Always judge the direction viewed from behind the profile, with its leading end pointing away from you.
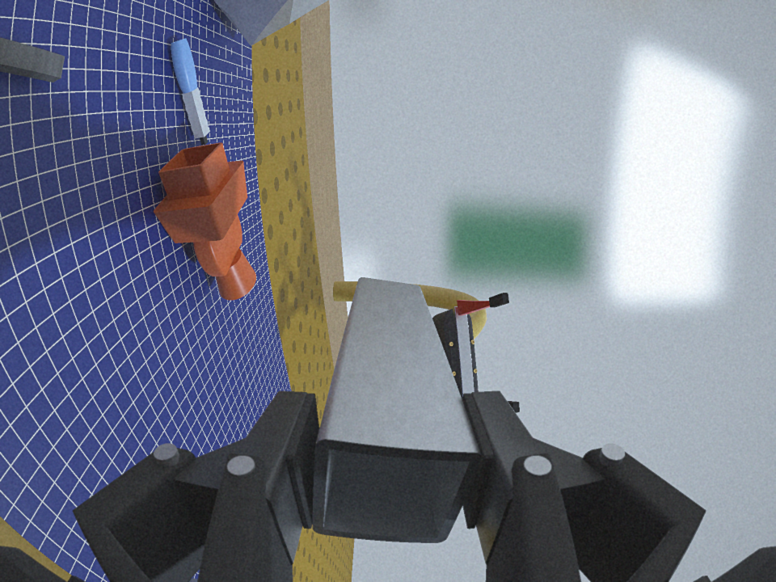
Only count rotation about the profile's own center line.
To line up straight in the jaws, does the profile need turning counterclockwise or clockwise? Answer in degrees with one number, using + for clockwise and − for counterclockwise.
-8.8
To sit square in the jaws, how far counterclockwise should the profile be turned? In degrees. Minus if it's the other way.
+8.8
